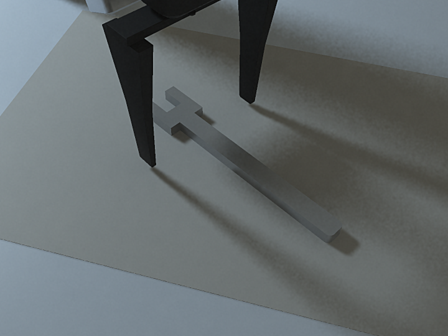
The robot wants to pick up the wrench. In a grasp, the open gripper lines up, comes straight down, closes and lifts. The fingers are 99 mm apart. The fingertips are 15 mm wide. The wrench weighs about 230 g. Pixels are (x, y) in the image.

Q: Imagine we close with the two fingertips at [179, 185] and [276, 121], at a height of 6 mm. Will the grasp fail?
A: No
